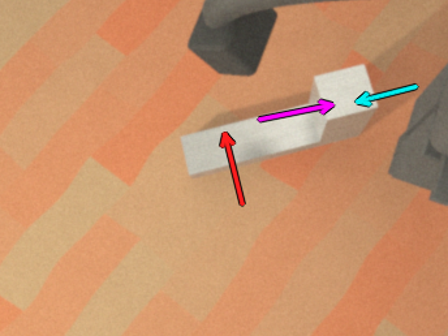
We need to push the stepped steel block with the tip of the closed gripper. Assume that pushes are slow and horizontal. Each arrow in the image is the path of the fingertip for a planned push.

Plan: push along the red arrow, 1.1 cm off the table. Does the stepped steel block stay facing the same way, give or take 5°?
No
